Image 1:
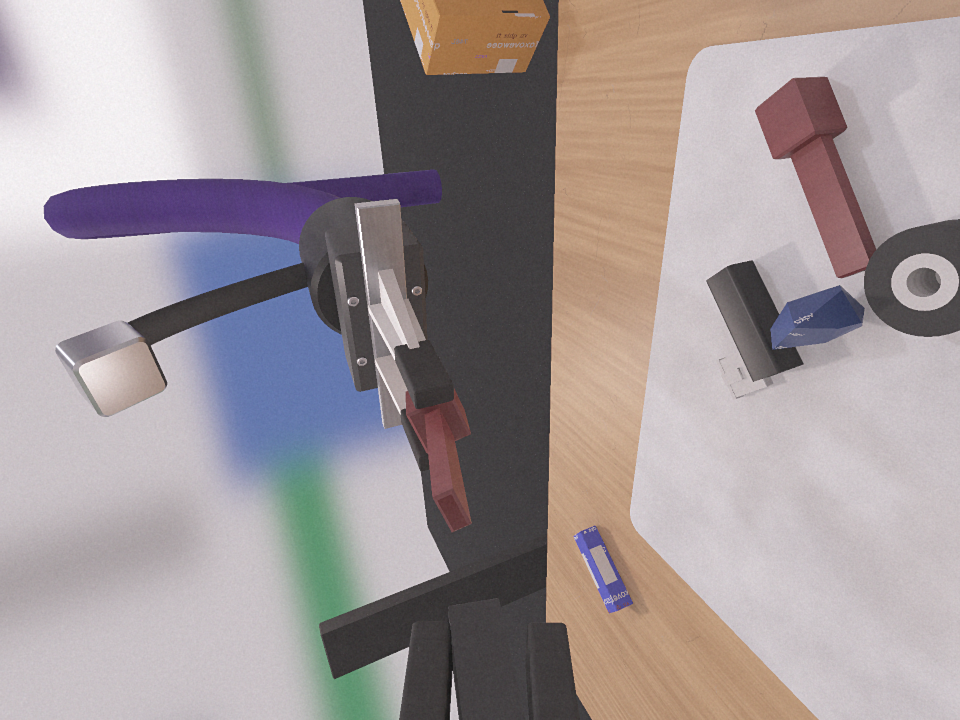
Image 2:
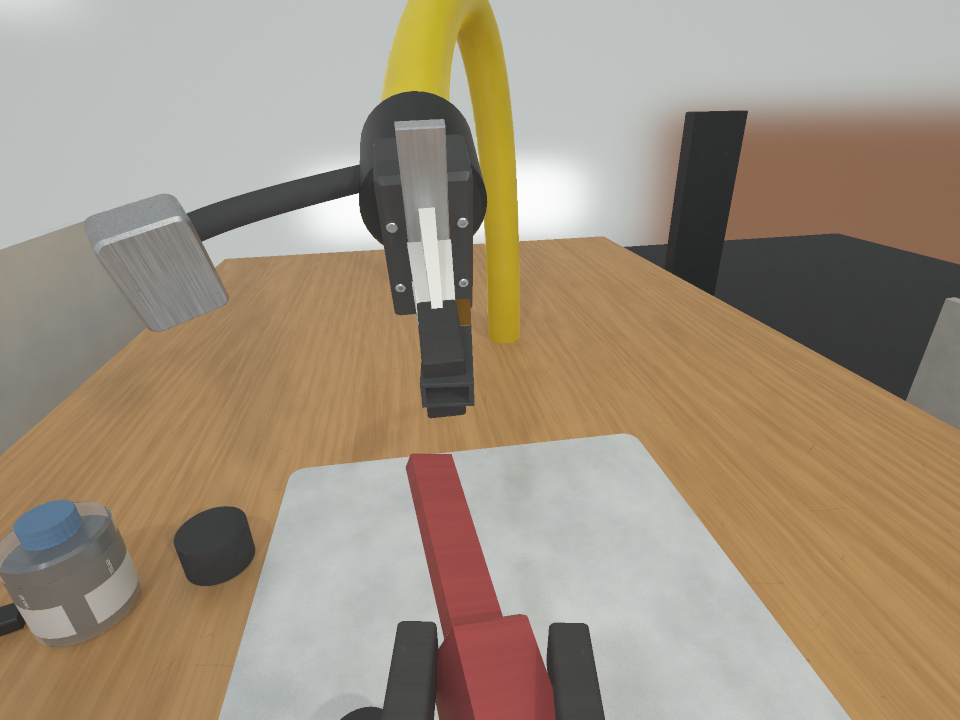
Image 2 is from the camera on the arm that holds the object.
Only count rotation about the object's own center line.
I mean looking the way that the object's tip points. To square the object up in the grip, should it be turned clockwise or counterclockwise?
counterclockwise
